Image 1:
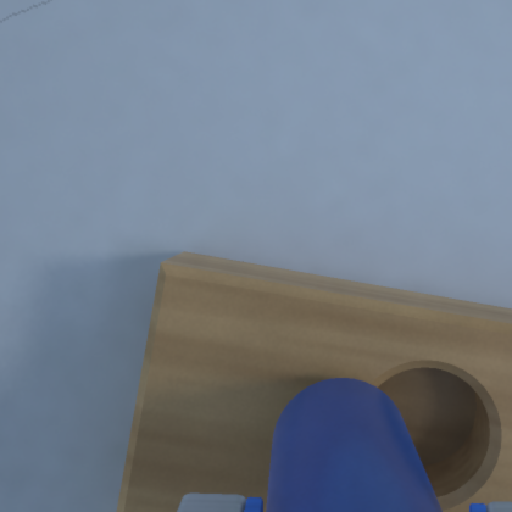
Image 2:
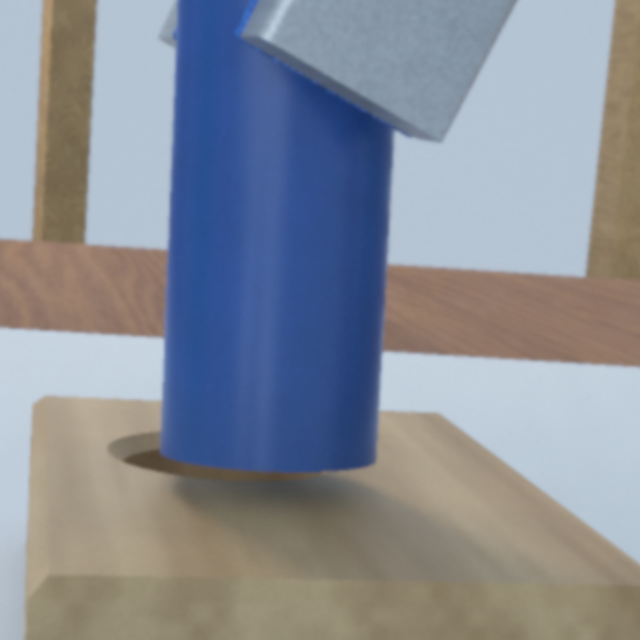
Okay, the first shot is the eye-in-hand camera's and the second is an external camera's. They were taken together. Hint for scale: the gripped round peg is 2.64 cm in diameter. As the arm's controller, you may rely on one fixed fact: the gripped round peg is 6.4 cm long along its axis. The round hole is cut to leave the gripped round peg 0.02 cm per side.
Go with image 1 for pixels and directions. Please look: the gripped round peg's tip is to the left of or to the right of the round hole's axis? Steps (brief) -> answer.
Tip at (340, 445), round hole at (425, 436)
Gap along the axis ≈ 3.6 mm
Pushed straight in, it lands at (340, 438)
Its miss has a component of 84.5 px to the left
Scale that way ≈ 5.01 px/mm
Offset = 84.5 / 5.01 = 16.9 mm
Final answer: left
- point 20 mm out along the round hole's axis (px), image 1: (436, 476)
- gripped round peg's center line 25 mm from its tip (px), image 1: (348, 499)
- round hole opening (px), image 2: (224, 454)
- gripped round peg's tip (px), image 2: (268, 455)
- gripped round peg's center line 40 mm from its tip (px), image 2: (284, 122)
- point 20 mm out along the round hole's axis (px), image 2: (234, 303)
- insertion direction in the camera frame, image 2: [-0.08, 0.98, 0.18]
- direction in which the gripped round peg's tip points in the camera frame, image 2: [-0.05, 0.99, 0.11]
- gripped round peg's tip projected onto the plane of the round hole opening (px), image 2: (266, 484)
